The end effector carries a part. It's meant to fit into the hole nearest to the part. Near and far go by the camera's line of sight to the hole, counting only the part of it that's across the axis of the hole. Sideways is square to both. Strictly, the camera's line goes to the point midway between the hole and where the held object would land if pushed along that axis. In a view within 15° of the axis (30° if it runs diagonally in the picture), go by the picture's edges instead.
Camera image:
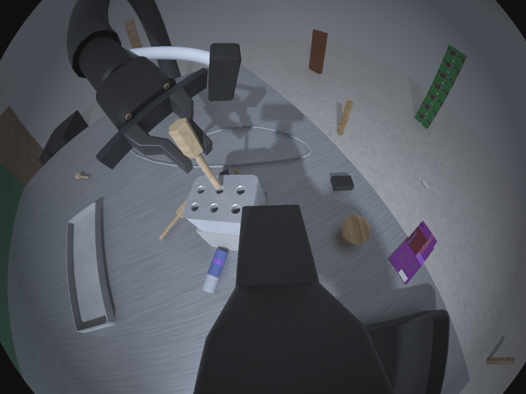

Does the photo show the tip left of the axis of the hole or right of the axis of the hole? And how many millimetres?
right, 0.6 mm
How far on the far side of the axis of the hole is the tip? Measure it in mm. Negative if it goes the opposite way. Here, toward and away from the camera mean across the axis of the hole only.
0.3
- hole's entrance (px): (219, 189)
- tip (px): (218, 186)
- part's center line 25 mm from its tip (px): (204, 167)
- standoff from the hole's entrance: 3.9 mm
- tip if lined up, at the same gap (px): (217, 187)
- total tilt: 0°
